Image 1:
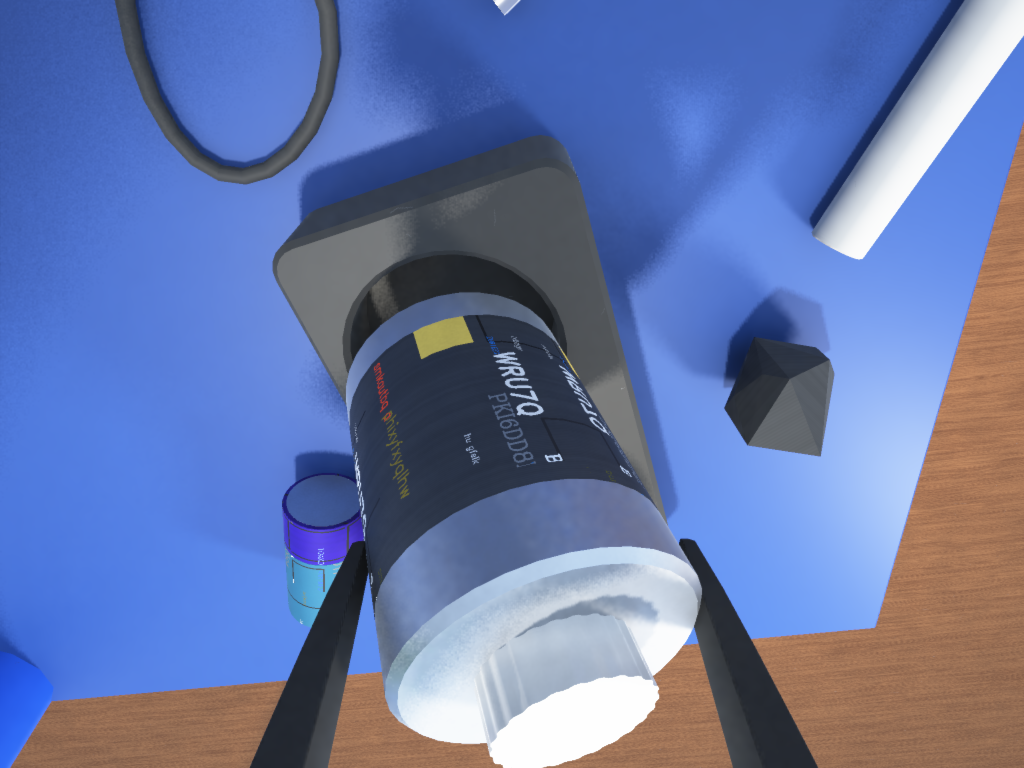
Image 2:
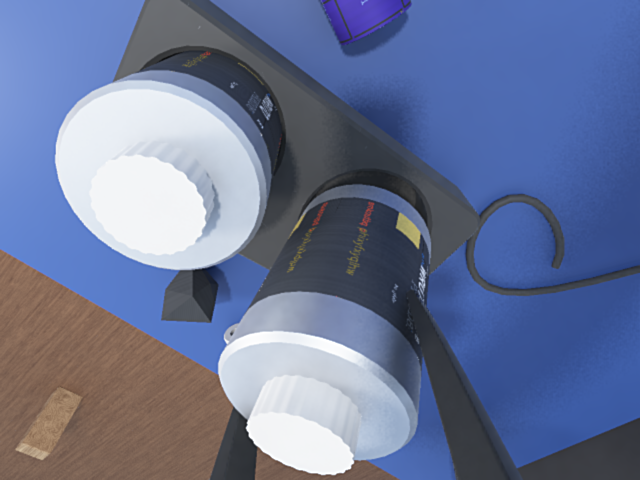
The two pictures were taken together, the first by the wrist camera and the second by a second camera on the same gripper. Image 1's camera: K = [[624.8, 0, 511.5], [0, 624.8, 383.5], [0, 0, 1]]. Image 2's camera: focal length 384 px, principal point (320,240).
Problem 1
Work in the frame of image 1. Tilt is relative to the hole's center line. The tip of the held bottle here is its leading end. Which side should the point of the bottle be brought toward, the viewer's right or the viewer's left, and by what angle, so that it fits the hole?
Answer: The viewer's right, 16°

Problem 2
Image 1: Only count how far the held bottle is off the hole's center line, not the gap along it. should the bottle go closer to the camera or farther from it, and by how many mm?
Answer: closer to the camera, 2 mm

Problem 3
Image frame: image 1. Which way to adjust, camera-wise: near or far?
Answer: Near.

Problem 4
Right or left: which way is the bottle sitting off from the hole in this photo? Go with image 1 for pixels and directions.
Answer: right

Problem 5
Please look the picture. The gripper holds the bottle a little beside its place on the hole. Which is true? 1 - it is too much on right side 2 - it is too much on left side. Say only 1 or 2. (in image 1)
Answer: 1

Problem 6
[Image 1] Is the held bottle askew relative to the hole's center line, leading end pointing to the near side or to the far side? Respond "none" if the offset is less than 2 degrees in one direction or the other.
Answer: near side

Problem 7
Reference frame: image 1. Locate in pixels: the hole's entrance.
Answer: (455,357)

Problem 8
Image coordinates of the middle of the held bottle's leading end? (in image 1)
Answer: (456,383)

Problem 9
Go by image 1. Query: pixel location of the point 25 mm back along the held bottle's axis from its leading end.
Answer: (475,438)

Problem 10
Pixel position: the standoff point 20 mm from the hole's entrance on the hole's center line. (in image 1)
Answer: (451,391)

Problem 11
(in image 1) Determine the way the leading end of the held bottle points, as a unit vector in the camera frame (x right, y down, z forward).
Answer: [-0.28, -0.61, 0.74]

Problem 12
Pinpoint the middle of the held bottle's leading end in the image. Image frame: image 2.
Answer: (362,241)

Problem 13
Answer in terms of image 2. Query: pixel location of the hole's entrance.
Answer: (364,232)

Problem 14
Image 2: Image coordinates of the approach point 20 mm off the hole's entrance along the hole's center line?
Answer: (368,253)

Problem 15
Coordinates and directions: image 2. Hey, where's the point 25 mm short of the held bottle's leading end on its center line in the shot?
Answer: (352,273)

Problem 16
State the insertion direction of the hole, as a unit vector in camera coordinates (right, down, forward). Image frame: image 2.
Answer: [-0.01, -0.54, 0.84]

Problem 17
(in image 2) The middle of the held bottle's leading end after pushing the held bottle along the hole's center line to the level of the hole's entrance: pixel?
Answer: (360,229)

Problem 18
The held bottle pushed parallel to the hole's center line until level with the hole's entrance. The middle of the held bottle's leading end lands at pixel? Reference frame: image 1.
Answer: (458,364)
